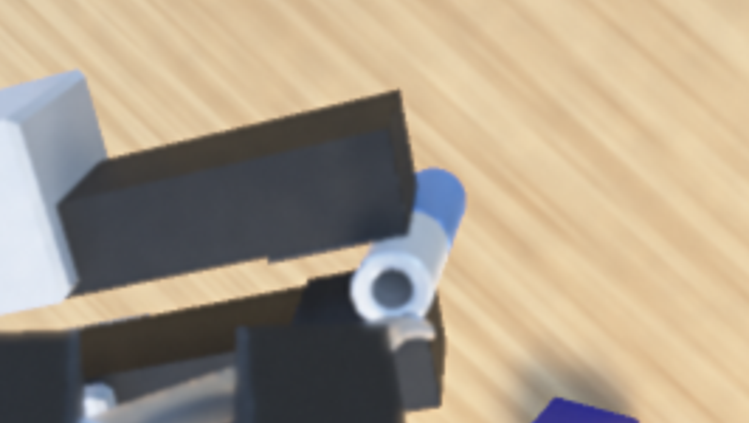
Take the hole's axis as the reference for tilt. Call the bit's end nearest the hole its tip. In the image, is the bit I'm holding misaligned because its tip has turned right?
Yes
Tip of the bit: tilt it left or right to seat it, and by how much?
Left by 21°
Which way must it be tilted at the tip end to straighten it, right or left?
left
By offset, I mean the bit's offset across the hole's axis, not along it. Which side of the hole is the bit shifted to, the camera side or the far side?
The far side, 1.7 mm.
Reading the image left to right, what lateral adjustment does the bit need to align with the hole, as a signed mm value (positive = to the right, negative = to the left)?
-4.1 mm
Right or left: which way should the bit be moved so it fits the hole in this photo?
left
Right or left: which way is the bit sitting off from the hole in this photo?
right
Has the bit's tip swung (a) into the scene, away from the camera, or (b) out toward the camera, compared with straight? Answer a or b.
a
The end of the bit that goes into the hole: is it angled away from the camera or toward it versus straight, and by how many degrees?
Away from the camera, 3°
